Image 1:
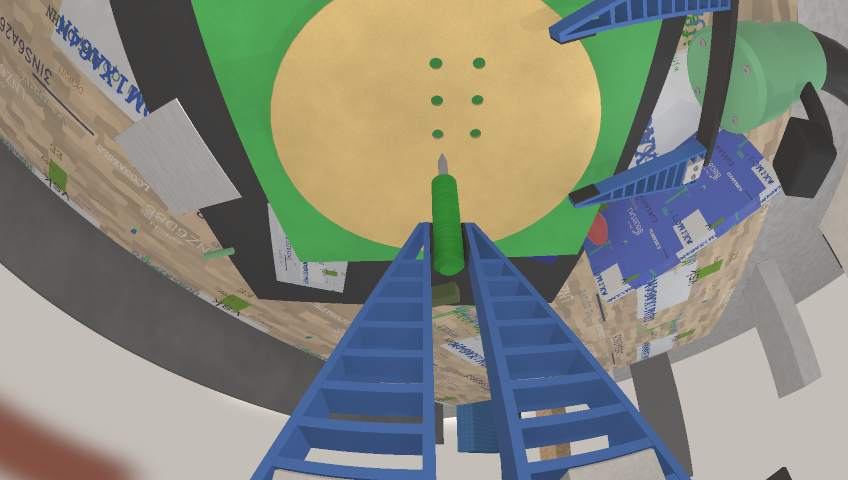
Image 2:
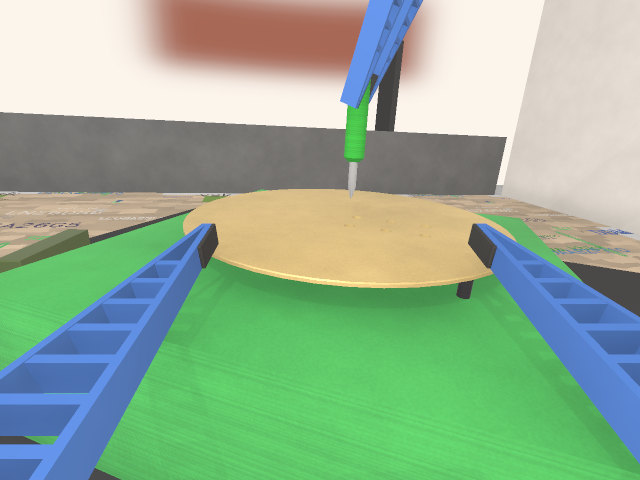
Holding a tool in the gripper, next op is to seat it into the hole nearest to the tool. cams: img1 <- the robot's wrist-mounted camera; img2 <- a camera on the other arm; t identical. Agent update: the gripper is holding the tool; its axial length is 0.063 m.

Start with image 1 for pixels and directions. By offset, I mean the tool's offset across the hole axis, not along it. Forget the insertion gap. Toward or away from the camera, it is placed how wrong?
Too far away from the camera
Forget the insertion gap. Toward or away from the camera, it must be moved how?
Toward the camera
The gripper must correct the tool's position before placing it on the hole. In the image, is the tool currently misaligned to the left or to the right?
To the right
